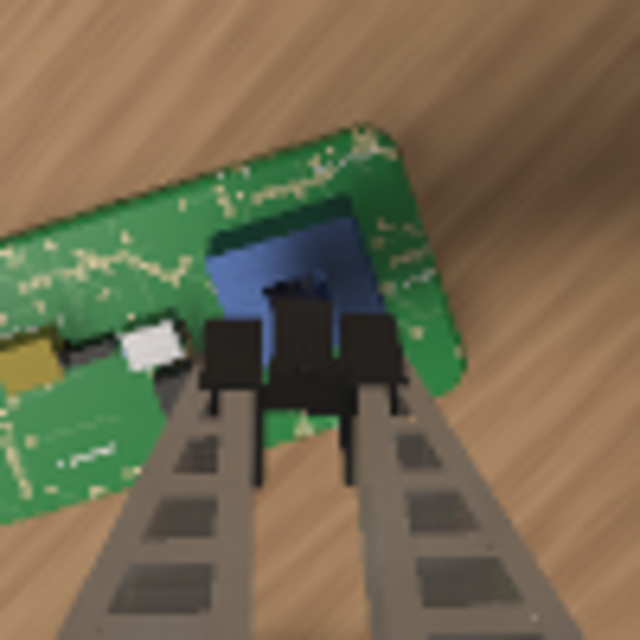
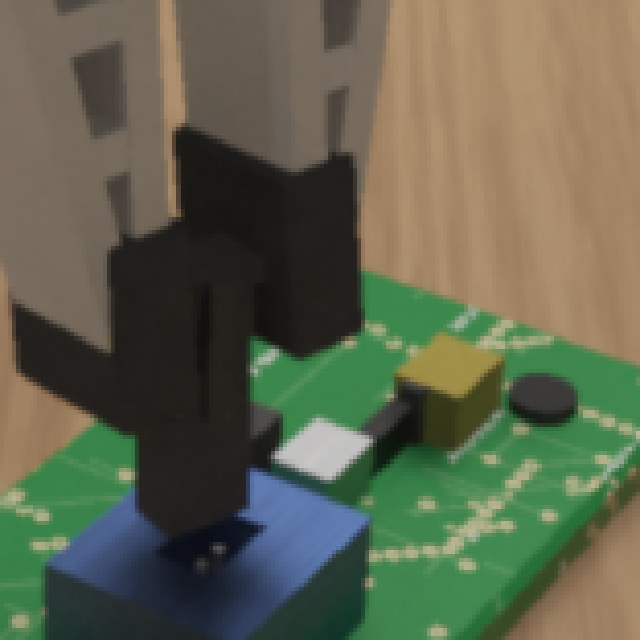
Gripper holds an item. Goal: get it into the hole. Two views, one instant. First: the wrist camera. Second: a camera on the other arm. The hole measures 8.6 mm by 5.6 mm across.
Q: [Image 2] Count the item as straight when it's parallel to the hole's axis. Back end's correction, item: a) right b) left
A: a
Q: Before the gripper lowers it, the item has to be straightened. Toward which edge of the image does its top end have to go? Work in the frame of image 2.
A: Right
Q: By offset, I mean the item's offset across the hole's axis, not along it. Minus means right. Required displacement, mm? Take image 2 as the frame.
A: -1.6 mm
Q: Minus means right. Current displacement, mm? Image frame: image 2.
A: 1.6 mm
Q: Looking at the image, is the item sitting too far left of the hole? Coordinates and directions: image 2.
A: Yes
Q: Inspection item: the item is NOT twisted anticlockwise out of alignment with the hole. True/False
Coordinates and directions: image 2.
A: True
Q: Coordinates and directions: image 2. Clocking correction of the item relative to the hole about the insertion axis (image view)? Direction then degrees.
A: CCW 23 deg
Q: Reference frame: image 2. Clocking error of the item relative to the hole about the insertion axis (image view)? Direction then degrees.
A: CW 23 deg
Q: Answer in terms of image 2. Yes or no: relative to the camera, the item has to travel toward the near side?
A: Yes
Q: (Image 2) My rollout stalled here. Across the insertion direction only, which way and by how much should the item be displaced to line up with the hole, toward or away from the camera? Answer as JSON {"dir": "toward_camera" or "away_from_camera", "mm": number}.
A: {"dir": "toward_camera", "mm": 1.0}
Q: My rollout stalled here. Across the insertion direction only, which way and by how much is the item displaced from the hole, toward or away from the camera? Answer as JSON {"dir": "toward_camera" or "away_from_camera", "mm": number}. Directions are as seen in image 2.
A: {"dir": "away_from_camera", "mm": 1.0}
